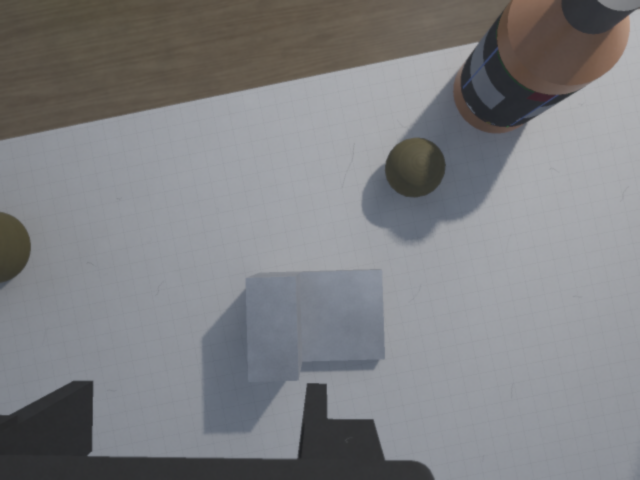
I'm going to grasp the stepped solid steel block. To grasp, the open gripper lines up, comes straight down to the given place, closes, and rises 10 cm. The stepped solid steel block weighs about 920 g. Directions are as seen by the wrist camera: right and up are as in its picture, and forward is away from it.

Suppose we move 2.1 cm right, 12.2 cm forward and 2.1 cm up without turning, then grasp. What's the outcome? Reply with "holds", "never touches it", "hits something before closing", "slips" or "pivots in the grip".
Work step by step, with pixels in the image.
Open fingertips: (237, 296) and (347, 297)
Their height above the table: 2.8 cm
Way in: clear.
The fingers overlap it by 2.2 cm from their tips.
Width at the pads: 2.8 cm
Once gripped, the pads press on it head-on.
Weight: about 920 g
Center of mass: (297, 319), 2.0 cm horizontally from the middle of where it's gripped
The pads can hold that.
Answer: holds

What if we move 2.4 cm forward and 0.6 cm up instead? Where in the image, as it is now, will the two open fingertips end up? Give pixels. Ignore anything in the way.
(129, 371) and (308, 373)

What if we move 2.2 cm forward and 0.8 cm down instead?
(127, 409) and (308, 411)

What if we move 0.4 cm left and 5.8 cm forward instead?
(156, 360) and (303, 362)

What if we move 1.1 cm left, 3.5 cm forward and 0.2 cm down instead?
(116, 381) and (283, 383)

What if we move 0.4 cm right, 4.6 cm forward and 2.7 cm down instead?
(162, 432) and (318, 433)

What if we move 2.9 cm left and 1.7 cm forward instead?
(41, 393) and (228, 396)

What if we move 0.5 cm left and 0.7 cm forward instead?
(92, 405) and (293, 407)
